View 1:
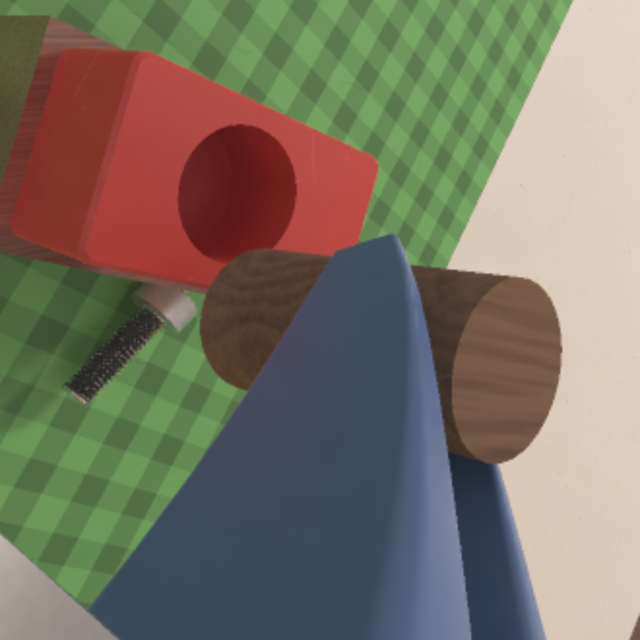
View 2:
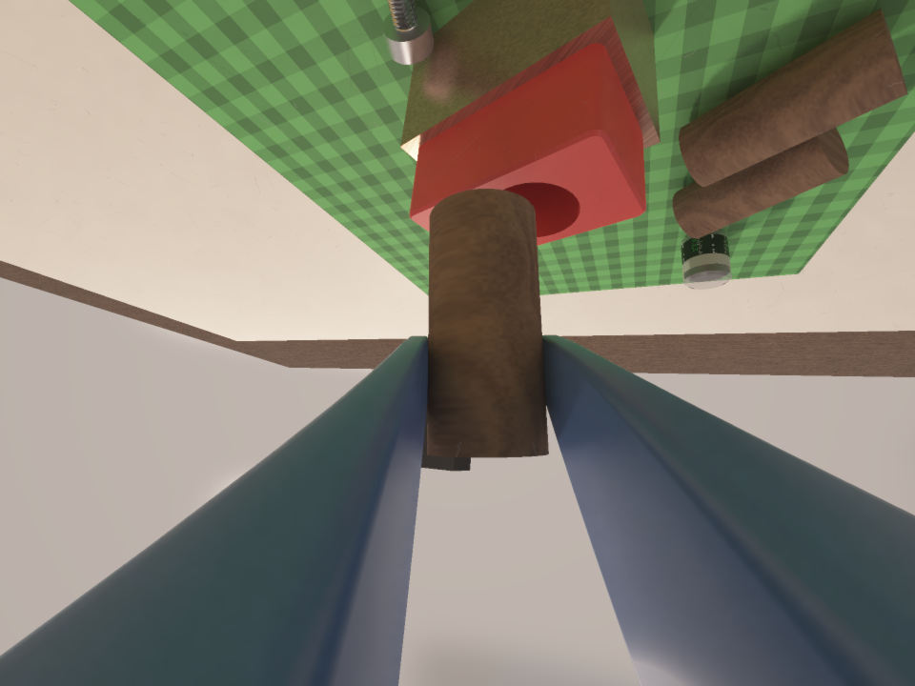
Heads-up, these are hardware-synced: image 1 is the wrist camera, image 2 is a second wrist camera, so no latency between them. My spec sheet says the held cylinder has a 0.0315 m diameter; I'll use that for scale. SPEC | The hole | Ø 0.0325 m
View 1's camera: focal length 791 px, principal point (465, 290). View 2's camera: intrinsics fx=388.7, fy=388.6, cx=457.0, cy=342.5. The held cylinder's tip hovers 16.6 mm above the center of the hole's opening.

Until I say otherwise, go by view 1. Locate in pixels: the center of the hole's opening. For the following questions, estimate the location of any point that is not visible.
(241, 195)
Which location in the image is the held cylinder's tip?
(263, 319)
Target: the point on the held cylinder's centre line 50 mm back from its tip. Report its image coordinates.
(433, 354)
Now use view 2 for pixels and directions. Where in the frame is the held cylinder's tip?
(482, 220)
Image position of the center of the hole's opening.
(532, 213)
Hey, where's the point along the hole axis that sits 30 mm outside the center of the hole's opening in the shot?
(528, 290)
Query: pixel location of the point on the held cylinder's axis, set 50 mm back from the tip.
(485, 387)
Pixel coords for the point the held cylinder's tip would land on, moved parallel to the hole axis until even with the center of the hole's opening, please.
(485, 173)
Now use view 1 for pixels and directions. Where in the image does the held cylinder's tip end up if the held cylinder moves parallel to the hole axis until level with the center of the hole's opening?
(218, 303)
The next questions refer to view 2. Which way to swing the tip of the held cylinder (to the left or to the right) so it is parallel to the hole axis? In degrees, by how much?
Right, 5 deg
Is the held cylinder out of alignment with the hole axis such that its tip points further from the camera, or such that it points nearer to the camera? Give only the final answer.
Nearer
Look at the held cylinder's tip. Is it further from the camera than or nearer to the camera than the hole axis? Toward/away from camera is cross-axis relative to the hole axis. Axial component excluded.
Nearer
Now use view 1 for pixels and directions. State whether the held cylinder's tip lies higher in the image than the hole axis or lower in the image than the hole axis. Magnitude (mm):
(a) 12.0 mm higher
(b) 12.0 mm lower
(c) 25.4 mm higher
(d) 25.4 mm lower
d
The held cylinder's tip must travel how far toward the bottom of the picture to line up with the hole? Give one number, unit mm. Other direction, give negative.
-25.4
